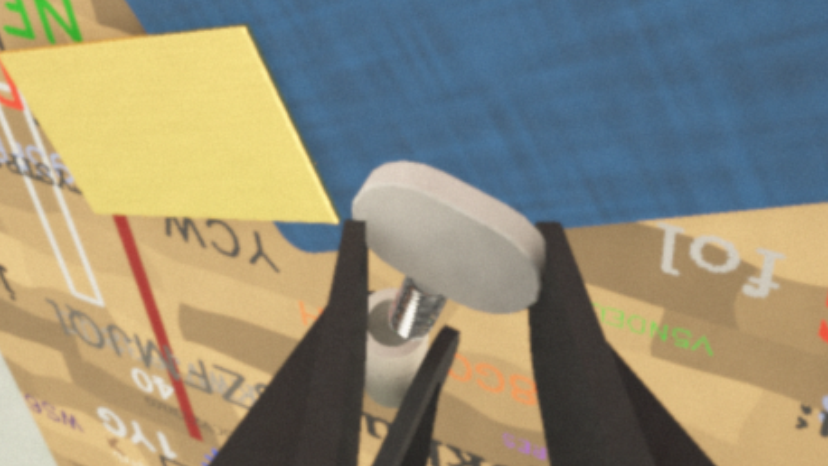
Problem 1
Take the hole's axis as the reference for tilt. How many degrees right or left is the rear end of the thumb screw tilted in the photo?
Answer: 13° right.
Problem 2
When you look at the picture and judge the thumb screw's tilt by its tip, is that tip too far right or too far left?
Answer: The tip is too far left.
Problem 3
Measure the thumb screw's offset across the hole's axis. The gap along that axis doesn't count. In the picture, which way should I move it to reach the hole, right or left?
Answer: left
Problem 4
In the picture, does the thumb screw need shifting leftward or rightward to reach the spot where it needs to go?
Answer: It needs shifting leftward.
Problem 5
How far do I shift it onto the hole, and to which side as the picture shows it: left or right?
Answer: 2.4 mm to the left
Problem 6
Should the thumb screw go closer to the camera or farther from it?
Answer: Farther
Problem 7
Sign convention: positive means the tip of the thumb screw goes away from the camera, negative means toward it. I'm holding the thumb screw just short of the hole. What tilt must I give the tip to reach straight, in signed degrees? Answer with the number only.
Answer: 8
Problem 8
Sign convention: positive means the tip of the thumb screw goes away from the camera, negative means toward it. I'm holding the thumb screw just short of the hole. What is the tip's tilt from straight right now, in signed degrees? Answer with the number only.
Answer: -8
